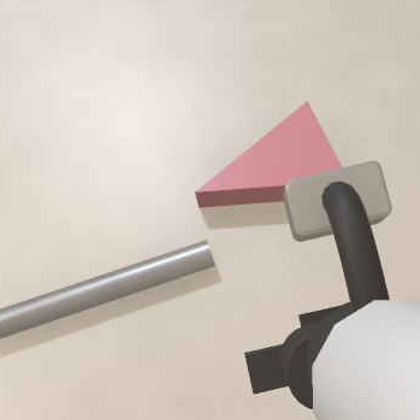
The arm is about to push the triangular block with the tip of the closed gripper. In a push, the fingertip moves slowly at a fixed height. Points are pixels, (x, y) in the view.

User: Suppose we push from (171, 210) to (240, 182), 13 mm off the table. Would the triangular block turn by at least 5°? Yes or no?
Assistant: No

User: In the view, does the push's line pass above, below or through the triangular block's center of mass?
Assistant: Through it

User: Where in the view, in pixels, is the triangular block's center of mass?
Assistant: (284, 165)

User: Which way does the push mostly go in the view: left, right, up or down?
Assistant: right
